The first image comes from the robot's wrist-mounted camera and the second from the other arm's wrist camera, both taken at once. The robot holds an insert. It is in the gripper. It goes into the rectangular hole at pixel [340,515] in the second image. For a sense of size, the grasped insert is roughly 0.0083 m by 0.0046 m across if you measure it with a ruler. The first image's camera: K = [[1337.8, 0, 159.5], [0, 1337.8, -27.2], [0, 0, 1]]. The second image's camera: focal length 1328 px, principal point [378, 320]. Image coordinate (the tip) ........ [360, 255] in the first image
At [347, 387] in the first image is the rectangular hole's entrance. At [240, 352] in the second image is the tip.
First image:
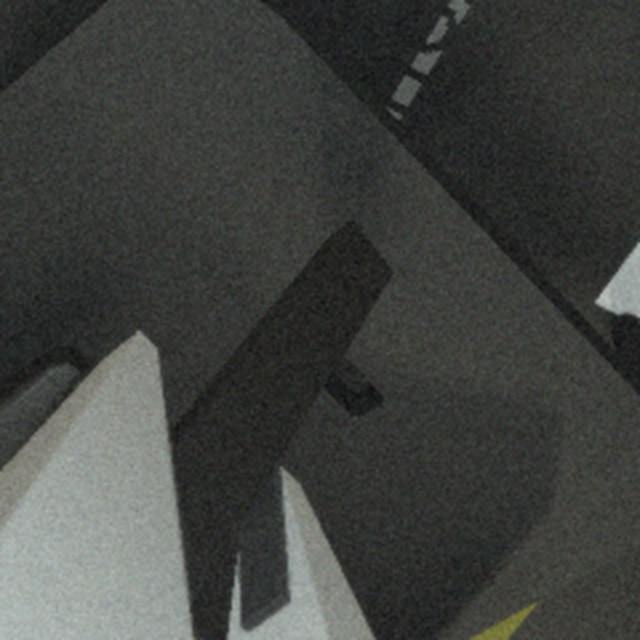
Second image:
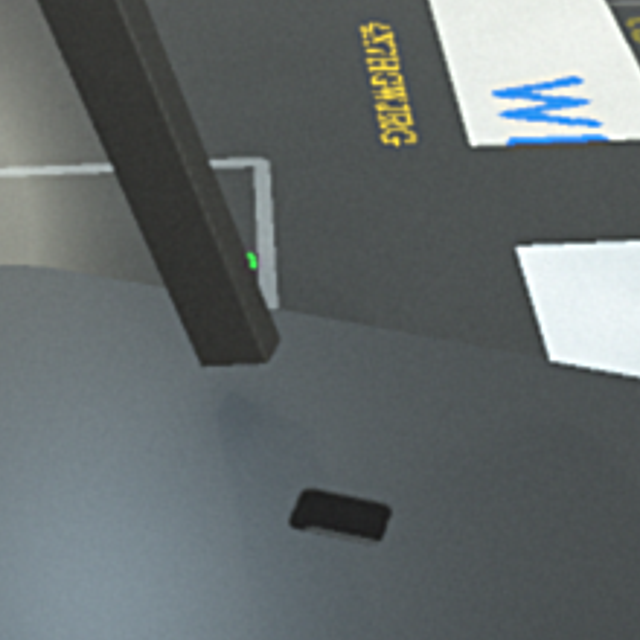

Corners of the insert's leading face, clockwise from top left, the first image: [325, 238], [353, 219], [395, 273], [367, 292]
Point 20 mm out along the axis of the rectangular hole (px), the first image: [342, 492]
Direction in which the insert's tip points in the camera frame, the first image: [0.36, -0.11, 0.93]
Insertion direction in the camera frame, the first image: [0.16, -0.34, 0.93]
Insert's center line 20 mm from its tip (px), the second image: [174, 195]
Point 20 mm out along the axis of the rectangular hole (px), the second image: [339, 360]
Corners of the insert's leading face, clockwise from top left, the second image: [214, 341], [282, 337], [268, 363], [199, 367]
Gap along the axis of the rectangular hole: 3.9 mm
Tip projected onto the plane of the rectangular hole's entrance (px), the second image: [242, 379]
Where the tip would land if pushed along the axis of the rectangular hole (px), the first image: [360, 239]

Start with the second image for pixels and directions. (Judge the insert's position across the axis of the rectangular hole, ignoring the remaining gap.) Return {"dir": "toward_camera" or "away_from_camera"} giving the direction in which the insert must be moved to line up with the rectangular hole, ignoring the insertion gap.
{"dir": "toward_camera"}

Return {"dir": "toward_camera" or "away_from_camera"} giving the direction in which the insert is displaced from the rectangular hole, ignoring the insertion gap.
{"dir": "away_from_camera"}

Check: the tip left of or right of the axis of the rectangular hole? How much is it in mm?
9.5 mm left

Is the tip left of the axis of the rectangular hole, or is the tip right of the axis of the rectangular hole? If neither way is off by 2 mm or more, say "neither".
Left

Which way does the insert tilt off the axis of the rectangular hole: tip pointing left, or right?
Right

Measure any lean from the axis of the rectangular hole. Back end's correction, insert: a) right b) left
a

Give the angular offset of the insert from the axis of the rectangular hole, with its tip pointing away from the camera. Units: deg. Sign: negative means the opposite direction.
-6

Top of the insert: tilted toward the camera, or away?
Away

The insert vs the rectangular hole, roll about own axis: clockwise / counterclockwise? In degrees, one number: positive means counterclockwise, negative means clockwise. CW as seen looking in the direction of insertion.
0

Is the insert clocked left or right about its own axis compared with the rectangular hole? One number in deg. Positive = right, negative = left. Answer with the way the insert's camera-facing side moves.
0
